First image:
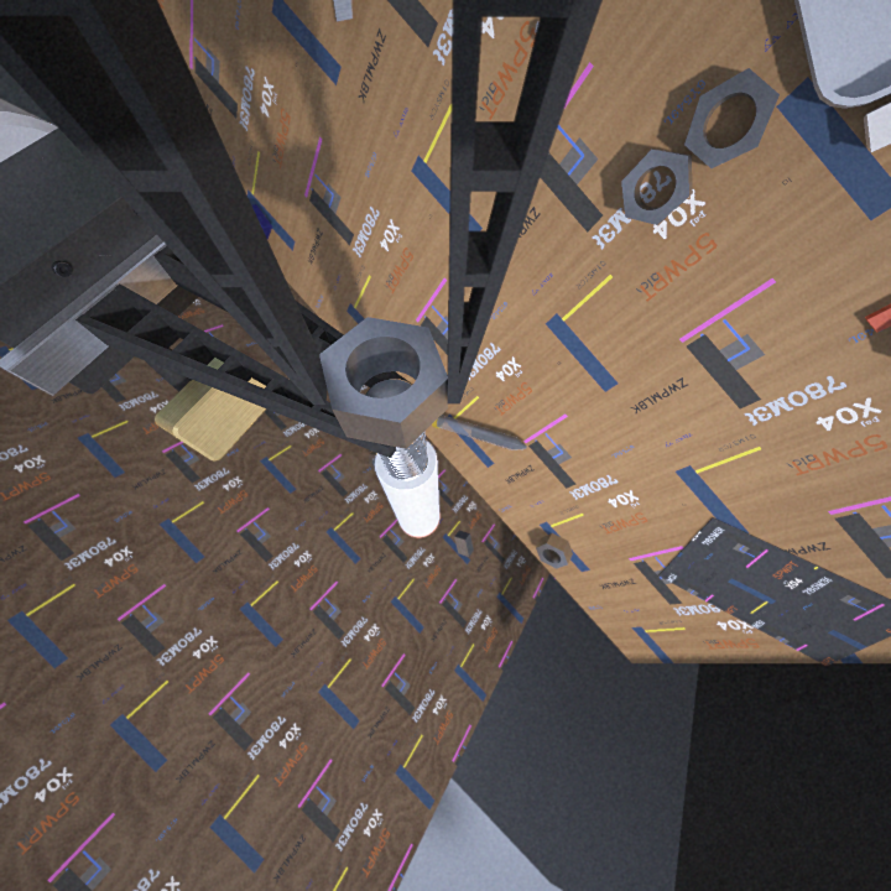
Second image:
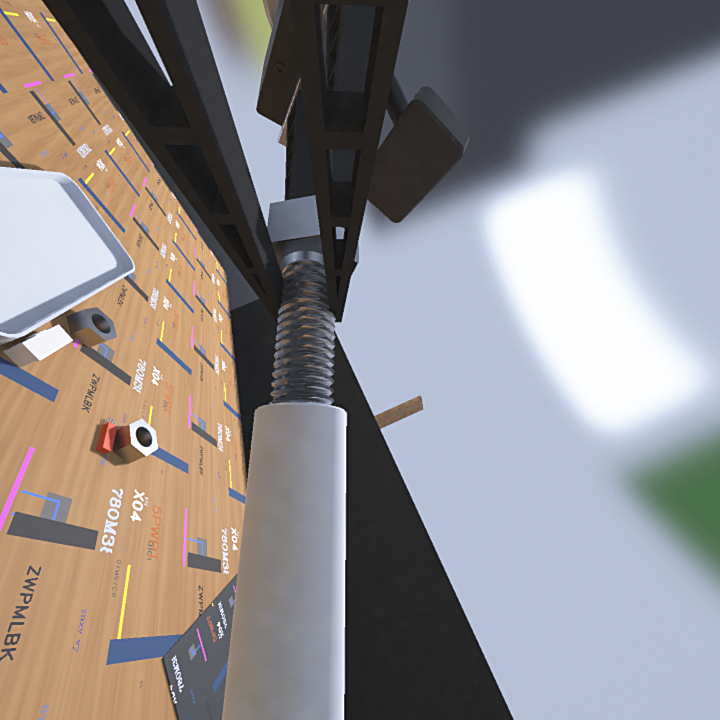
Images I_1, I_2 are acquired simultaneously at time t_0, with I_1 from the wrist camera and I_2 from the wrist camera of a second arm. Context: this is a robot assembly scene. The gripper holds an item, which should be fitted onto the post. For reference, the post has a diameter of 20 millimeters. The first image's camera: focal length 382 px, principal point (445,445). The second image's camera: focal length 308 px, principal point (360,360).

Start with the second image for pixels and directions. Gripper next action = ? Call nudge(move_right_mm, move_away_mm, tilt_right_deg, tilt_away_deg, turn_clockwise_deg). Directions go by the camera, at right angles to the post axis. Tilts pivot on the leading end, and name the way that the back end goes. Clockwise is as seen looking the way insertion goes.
nudge(0.1, 0.2, 0, 0, 0)
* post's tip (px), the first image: (391,402)
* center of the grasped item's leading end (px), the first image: (390,398)
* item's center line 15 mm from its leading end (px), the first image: (384,370)
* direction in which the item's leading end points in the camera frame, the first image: [-0.01, 0.41, 0.91]
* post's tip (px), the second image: (309,275)
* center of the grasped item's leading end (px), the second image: (309,269)
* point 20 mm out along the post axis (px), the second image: (311,231)
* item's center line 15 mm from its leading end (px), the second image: (311,236)
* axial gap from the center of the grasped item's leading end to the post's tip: 2.3 mm
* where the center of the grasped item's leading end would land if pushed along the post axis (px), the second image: (309,275)
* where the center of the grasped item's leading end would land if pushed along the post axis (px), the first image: (391,402)
